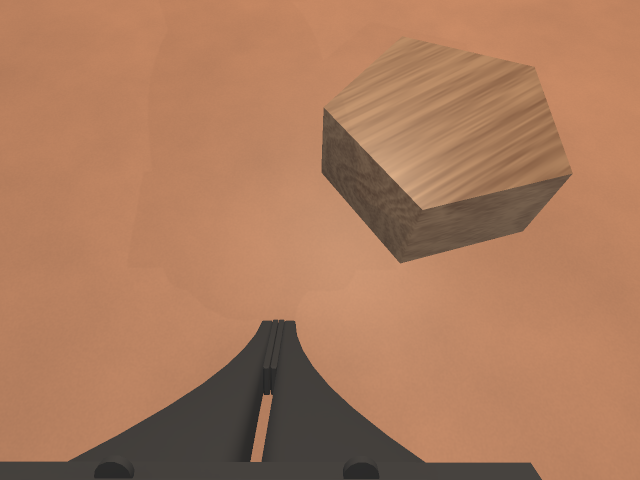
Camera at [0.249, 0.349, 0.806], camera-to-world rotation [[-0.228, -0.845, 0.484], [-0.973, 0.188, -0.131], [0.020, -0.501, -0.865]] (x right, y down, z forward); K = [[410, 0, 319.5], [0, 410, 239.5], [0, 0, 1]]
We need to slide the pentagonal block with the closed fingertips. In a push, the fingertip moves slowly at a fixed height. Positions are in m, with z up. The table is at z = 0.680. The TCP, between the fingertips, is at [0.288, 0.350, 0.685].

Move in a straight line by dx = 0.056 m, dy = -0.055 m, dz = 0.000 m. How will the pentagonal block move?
It slides, and turns clockwise by about 15° (seen from above).
